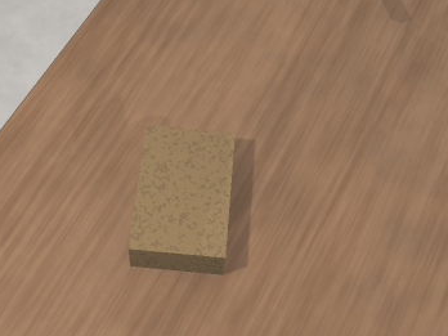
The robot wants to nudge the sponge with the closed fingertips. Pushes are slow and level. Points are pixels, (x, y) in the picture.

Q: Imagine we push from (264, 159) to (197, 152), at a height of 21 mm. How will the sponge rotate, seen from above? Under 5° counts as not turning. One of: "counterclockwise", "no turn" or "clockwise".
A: counterclockwise
